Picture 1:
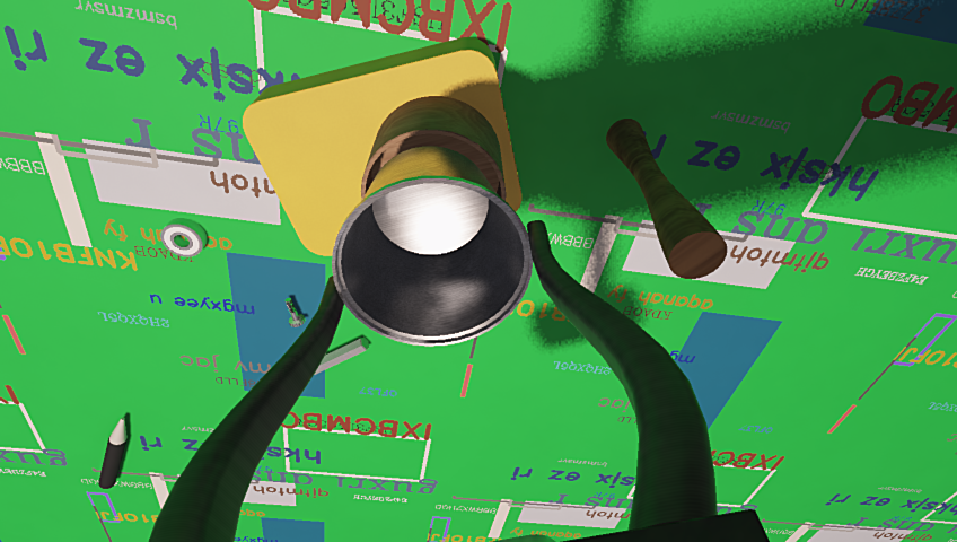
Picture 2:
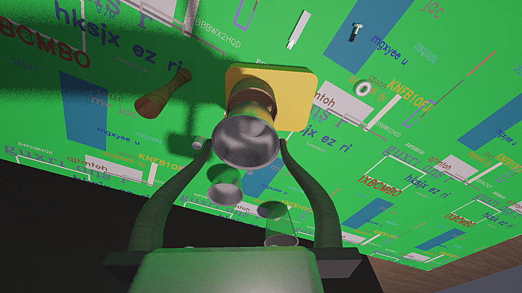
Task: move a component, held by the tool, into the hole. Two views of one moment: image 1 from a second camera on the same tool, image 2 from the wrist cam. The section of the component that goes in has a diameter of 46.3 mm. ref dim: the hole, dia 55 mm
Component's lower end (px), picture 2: [251, 120]
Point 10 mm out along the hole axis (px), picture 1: [432, 211]
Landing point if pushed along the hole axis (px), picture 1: [432, 190]
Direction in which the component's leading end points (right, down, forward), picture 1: [-0.10, -0.56, 0.83]
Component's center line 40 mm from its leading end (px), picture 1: [433, 259]
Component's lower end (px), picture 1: [430, 203]
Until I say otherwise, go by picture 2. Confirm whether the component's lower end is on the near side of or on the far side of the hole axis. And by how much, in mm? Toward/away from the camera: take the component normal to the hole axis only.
Far side, 4 mm
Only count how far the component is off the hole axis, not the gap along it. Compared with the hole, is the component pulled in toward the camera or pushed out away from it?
Pushed out
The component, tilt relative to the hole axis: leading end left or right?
Right
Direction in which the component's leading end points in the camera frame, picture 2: [0.07, -0.61, 0.79]
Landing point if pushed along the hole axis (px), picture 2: [251, 115]
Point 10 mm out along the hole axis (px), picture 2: [251, 117]
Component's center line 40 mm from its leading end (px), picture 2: [246, 141]
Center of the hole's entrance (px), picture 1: [433, 198]
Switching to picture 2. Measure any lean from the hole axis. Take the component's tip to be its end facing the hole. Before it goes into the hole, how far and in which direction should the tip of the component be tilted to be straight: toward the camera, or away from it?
2° away from the camera
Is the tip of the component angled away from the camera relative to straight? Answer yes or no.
no
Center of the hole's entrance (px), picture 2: [251, 113]
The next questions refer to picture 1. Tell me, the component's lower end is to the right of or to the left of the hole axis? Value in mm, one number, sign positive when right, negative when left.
-1
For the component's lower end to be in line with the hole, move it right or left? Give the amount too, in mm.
Right, 1 mm
